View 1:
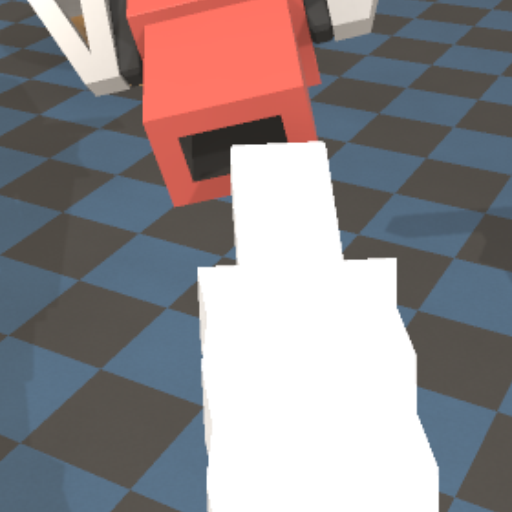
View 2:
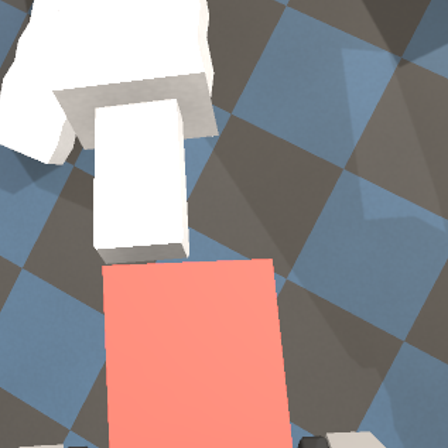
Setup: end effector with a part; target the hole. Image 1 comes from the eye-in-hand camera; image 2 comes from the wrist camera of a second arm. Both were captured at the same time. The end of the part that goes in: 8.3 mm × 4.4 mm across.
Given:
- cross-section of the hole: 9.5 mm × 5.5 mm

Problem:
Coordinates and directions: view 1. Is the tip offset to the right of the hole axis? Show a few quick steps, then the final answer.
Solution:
Tip at (276, 158), hole at (236, 149)
Gap along the axis ≈ 1.8 mm
Pushed straight in, it lands at (274, 145)
Its miss has a component of 39.1 px right
Scale that way ≈ 10.98 px/mm
Offset = 39.1 / 10.98 = 3.6 mm
Final answer: Yes

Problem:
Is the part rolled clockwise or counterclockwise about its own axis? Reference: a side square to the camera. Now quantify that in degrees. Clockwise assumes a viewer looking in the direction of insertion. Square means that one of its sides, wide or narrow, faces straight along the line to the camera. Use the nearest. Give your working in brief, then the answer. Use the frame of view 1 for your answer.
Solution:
Across its tip, its midline runs from (232, 160) to (320, 156)
Square to the camera, that would run from (232, 163) to (320, 153)
So it's rolled about 6° clockwise
Final answer: Clockwise, 6 degrees

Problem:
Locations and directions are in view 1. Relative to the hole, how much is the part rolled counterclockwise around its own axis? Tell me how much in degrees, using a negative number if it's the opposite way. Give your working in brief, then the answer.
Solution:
Across its tip, its midline runs from (232, 160) to (320, 156)
Matched to the hole, that would run from (233, 166) to (320, 150)
So it's rolled about 13° clockwise
Final answer: -13

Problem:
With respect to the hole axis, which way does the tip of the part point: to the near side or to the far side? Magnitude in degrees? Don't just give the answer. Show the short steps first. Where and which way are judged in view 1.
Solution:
Tip at (276, 158)
30 mm back along its center line: (314, 489)
If it were straight, that would be at (317, 446)
The difference has a component of 51.2 px to the far side
At about 8.38 px/mm, that's 51.2 / 8.38 = 6.1 mm
Its tail end leans asin(6.1 / 30) = 12° that way, so its tip points to the near side
Final answer: Near side, 12 degrees
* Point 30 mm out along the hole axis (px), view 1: (262, 427)
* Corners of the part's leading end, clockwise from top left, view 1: (232, 145), (322, 141), (319, 170), (232, 174)
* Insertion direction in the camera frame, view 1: [-0.05, -0.62, 0.78]
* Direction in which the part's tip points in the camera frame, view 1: [-0.05, -0.77, 0.64]
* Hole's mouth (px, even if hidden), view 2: (181, 270)
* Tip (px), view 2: (142, 253)
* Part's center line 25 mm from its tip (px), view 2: (137, 37)
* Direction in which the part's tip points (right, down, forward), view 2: [0.00, 0.87, -0.50]
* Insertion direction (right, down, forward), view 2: [0.04, 0.95, -0.31]
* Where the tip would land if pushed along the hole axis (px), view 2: (143, 272)
